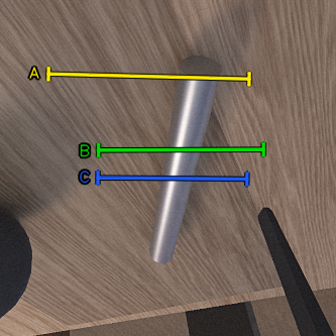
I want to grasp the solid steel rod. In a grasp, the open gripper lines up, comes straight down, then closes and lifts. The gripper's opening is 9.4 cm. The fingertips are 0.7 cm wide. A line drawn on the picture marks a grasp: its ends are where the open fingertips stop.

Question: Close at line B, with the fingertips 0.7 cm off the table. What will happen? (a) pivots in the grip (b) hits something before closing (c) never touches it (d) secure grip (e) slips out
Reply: d
